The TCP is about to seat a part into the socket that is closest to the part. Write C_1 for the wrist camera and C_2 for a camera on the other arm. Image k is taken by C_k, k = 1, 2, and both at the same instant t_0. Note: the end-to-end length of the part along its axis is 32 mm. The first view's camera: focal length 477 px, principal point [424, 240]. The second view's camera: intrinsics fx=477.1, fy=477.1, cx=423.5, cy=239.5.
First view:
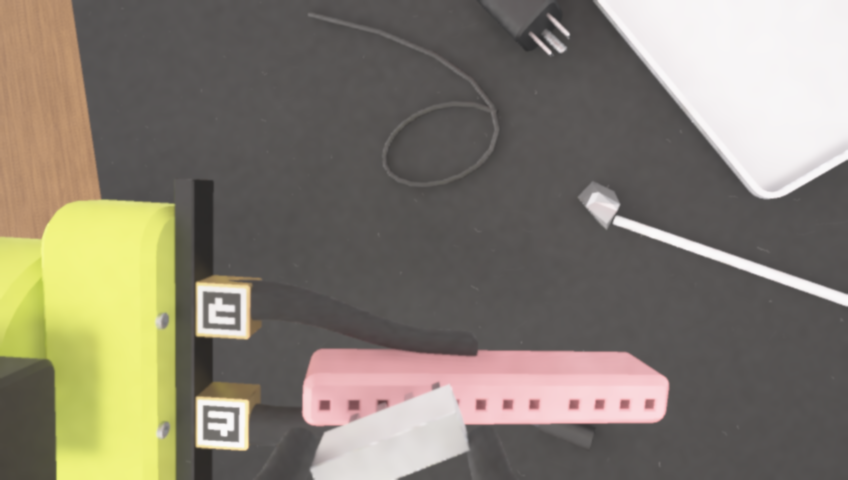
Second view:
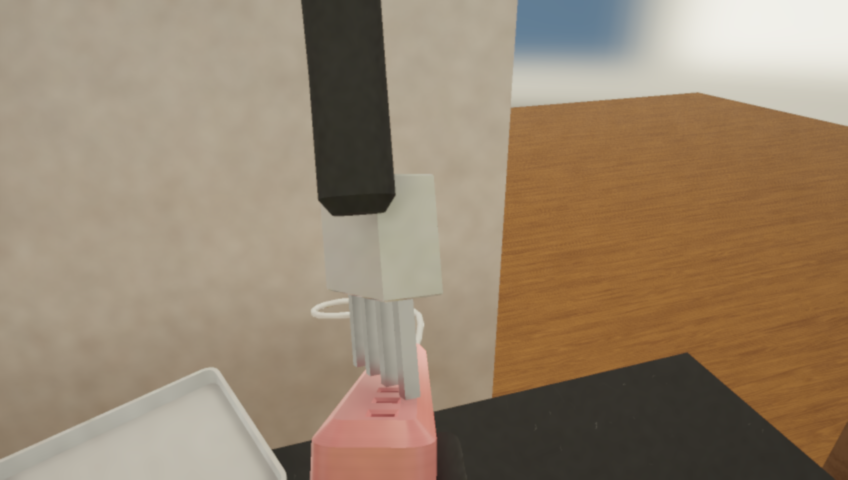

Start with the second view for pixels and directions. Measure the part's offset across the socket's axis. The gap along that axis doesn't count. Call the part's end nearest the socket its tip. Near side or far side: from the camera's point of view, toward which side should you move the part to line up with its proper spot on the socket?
Near side
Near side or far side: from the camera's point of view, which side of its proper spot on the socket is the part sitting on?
Far side
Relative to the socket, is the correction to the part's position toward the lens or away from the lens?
Toward the lens
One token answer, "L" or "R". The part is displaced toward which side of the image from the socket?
L
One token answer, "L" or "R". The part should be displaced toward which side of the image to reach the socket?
R
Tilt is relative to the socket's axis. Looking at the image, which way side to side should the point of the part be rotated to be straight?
Left
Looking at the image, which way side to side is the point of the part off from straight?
Right
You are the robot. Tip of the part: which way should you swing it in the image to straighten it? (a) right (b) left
b
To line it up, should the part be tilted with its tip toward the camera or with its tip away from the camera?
Tilt it 6° with its tip toward the camera.
